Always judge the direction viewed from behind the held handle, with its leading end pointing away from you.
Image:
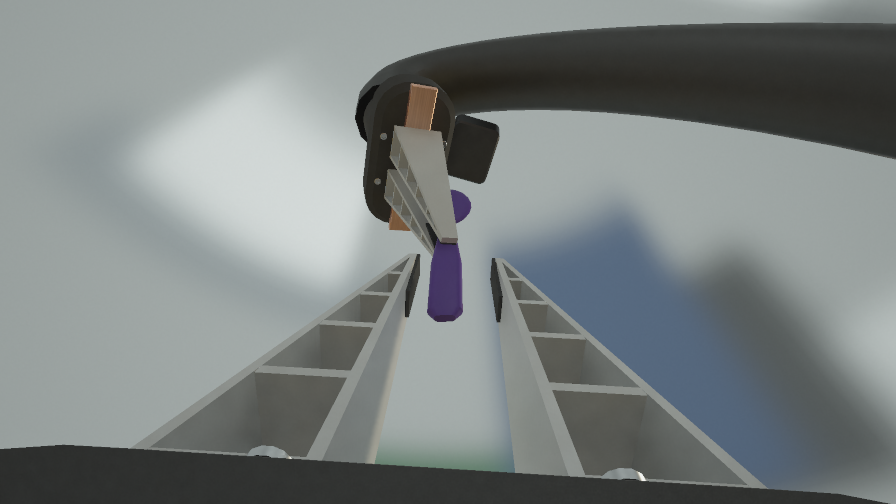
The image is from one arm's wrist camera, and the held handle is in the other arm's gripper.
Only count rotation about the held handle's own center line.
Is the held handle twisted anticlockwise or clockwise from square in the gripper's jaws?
clockwise
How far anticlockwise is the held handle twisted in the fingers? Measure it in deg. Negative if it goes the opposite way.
-15
